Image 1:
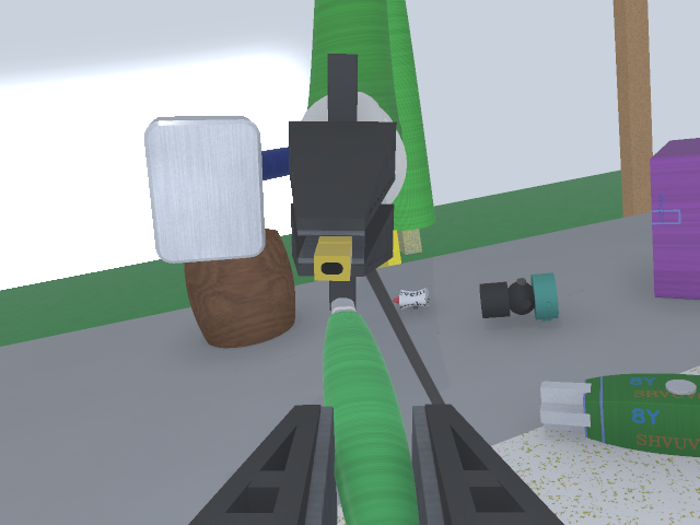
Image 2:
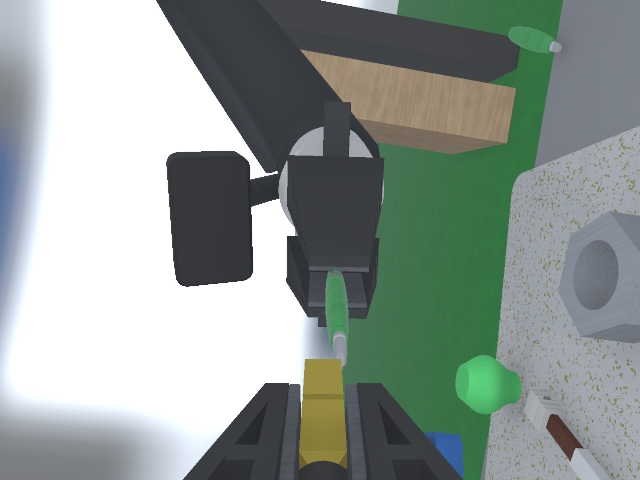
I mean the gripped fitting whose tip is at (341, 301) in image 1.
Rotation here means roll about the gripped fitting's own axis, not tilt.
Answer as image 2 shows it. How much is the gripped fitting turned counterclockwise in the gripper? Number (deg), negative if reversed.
0
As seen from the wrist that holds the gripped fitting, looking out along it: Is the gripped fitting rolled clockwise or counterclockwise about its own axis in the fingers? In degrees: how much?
0 deg
